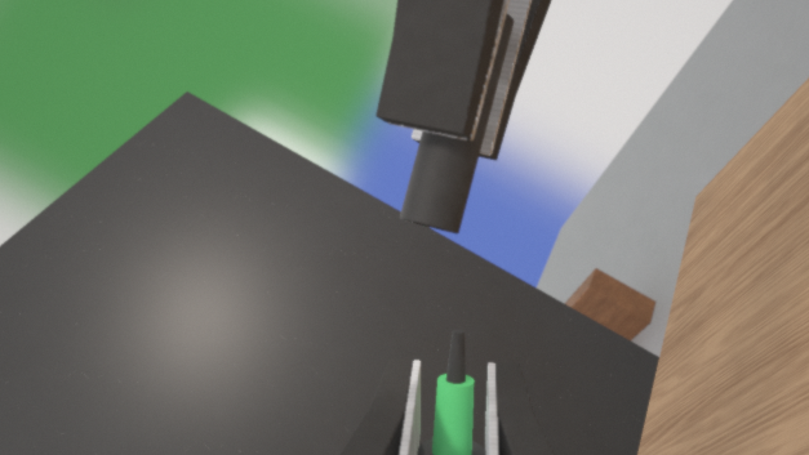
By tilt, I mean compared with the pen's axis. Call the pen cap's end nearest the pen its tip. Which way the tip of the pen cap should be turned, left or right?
It should be turned to the right.
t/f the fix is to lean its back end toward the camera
true
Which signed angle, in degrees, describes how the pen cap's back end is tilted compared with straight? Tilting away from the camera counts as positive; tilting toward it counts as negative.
+11°
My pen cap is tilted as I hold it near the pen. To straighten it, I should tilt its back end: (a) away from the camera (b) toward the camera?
b
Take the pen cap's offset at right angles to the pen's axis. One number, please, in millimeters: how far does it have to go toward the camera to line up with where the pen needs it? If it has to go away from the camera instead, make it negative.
+3 mm
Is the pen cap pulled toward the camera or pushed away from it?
pushed
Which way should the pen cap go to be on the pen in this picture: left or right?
right
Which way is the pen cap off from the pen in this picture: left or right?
left
